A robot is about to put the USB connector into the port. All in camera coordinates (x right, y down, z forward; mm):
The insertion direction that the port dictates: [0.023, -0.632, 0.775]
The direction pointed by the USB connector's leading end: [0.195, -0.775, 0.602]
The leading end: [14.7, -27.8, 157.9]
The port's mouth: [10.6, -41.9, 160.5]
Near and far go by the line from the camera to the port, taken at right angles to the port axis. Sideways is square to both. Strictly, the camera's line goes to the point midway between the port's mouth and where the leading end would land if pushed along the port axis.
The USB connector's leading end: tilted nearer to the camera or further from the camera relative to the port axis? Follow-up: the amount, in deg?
nearer, 12 degrees
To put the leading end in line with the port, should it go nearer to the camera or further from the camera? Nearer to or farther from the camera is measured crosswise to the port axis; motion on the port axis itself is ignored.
nearer
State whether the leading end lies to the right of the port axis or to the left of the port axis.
right
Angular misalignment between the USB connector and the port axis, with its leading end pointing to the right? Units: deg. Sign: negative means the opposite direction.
+11
